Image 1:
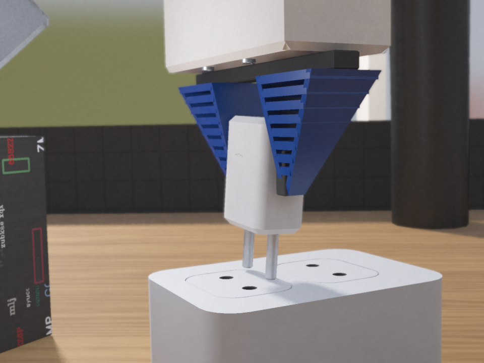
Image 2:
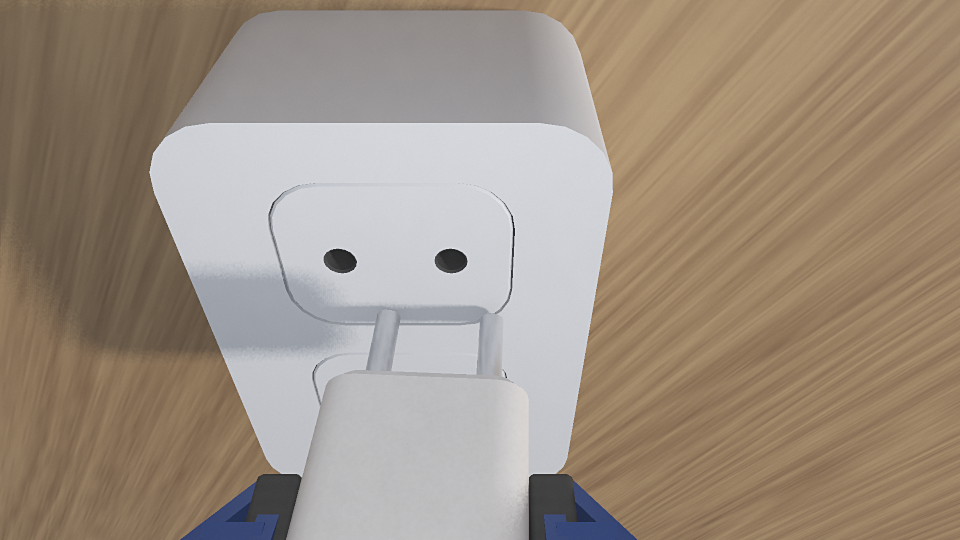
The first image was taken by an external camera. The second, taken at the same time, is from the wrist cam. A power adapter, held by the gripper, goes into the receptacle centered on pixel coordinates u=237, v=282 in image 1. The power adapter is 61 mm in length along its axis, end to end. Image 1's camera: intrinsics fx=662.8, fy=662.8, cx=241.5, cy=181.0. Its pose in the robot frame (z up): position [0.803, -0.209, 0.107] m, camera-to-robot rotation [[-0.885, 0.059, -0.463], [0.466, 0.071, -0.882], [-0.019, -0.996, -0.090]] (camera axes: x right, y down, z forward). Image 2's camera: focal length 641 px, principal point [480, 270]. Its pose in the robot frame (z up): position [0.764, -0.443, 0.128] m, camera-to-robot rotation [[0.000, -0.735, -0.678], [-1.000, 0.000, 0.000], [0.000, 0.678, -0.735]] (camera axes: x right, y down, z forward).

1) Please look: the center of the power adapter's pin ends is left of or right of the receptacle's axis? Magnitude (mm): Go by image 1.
right, 8.2 mm

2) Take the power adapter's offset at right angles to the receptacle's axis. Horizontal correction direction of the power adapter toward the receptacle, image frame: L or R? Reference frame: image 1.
L

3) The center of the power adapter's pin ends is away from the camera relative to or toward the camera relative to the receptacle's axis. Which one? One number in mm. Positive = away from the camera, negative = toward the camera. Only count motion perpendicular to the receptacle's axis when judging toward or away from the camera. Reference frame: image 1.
12.5

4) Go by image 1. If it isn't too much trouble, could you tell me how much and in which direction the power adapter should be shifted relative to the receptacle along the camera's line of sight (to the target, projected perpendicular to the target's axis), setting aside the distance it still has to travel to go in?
12.5 mm toward the camera

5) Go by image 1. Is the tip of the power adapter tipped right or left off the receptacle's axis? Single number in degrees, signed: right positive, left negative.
-4.2

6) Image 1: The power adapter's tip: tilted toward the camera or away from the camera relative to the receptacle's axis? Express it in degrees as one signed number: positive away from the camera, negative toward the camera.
1.0

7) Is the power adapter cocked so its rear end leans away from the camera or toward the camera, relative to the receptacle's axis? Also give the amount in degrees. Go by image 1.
toward, 1.0°
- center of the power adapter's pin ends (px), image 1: [258, 272]
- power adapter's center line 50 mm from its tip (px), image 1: [266, 147]
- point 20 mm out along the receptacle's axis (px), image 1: [236, 230]
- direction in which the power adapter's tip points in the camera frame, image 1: [-0.05, 0.99, 0.11]
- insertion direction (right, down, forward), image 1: [0.02, 1.00, 0.09]
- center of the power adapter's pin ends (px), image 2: [440, 317]
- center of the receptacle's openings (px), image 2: [395, 261]
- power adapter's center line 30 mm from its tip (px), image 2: [422, 468]
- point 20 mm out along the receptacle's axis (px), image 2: [382, 351]
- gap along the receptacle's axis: 0.8 mm
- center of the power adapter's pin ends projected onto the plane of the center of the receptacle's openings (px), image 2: [440, 314]
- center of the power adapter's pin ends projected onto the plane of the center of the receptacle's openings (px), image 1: [258, 274]
